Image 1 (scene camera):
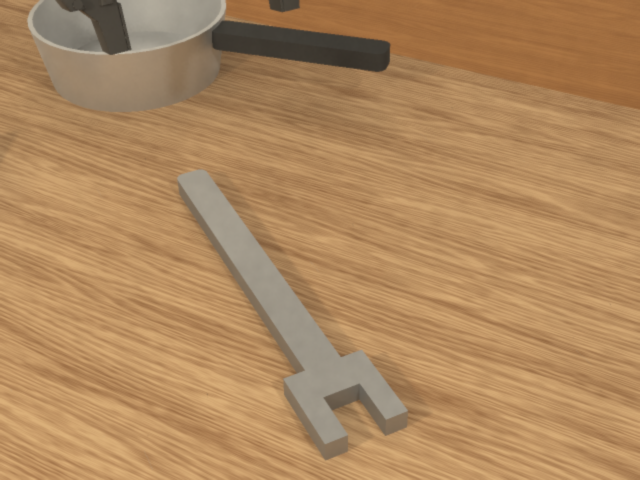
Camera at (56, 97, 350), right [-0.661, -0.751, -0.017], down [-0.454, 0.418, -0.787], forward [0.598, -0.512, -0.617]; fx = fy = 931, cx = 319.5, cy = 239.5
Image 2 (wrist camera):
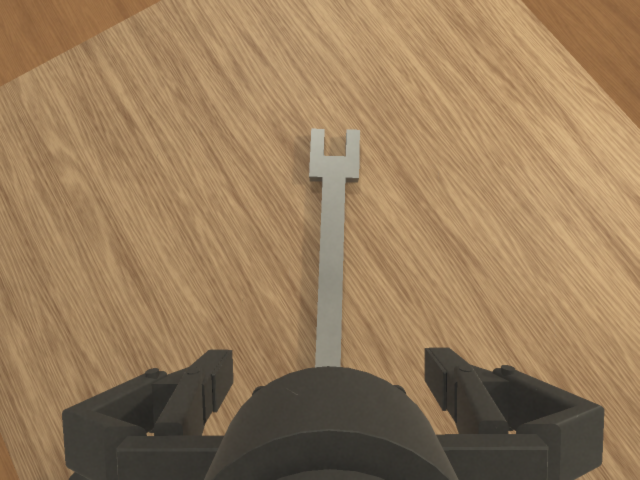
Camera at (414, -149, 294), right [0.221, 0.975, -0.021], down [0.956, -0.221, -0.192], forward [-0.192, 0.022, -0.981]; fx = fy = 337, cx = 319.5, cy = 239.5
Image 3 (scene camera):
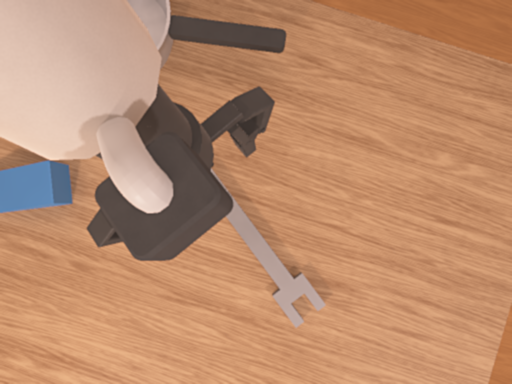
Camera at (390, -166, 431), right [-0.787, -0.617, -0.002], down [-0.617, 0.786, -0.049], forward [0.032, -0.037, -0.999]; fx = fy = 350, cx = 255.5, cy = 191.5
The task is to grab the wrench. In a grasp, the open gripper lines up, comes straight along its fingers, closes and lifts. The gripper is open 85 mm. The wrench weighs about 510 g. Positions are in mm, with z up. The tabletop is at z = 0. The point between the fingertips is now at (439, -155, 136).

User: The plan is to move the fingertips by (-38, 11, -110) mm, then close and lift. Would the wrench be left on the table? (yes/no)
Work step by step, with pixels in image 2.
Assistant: Open fingertips: (277, 289) and (384, 288)
Their height above the table: 26 mm
Way in: clear.
Between the pads: nothing. They close 13 mm short of it.
Answer: yes
